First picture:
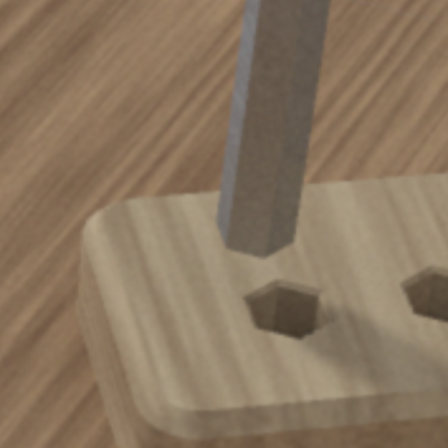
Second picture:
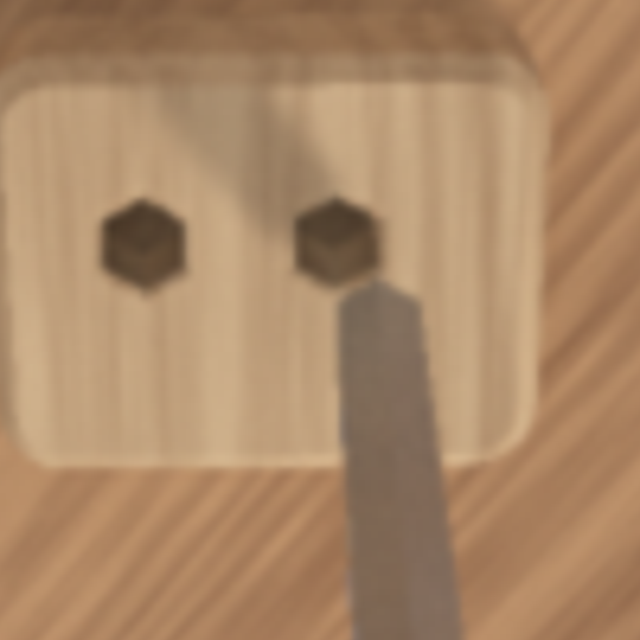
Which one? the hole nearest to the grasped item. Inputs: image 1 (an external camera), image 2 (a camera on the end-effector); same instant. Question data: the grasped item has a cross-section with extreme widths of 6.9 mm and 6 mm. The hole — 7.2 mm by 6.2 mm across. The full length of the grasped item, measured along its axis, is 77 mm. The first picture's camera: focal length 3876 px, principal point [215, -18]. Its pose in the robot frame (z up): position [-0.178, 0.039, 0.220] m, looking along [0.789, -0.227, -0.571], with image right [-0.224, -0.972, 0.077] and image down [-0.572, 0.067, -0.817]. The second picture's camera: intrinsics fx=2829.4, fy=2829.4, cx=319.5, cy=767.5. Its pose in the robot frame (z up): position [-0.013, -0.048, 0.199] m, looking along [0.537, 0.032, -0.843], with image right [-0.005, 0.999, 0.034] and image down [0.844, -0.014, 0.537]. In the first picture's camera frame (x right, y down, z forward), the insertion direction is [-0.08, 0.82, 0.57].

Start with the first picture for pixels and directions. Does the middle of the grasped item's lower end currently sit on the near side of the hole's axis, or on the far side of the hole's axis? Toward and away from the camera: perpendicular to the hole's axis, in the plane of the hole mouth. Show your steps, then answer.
The first picture: tip at [254, 235], hole at [288, 308]
The second picture: tip at [377, 321], hole at [337, 245]
Let g be the gap along the axis, d the offset away from the first picture's camera, and s the offset to the right in the first picture
s ≈ -3.6 mm
In the first picture it looks 5.8 mm out along the axis: 0.77 g + 0.64 d = 5.8
In the second picture it looks 5.5 mm out along the axis: 0.38 g + 0.85 d - 0.37 s = 5.5
Solving: g = 5.5 mm, d = 2.4 mm
So: Far side
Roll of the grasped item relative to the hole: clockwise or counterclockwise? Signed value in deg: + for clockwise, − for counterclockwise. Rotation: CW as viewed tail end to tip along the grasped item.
-1
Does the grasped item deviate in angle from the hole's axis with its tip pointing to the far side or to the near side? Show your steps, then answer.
If it were straight, the grasped item would be seen about 51° from end-on
It's seen about 50° from end-on
Its tail end leans 51 - 50 = 1° to the near side, so its tip points to the far side
So: Far side
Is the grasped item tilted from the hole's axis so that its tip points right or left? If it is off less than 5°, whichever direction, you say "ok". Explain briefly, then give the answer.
Tip at [254, 235]
20 mm back along its center line: [280, 49]
If it were straight, that would be at [274, 44]
The difference has a component of 6.8 px right
At about 12.31 px/mm, that's 6.8 / 12.31 = 0.6 mm
Its tail end leans asin(0.6 / 20) = 2° that way, so its tip points left
So: ok
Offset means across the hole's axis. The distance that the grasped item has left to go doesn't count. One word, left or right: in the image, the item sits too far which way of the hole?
left
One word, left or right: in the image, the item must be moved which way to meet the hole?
right
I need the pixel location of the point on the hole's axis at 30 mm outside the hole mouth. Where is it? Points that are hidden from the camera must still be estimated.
[321, 22]
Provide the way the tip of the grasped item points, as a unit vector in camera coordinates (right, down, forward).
[-0.10, 0.80, 0.60]
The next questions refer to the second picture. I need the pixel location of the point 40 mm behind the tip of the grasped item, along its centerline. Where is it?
[401, 577]
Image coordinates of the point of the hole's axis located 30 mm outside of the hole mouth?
[356, 429]
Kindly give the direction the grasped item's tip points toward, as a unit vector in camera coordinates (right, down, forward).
[-0.02, -0.51, 0.86]
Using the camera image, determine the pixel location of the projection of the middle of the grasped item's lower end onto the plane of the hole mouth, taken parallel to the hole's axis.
[373, 290]
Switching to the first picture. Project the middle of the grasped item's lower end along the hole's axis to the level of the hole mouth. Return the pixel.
[249, 285]
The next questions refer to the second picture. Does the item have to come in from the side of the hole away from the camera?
Yes
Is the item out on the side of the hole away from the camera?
Yes
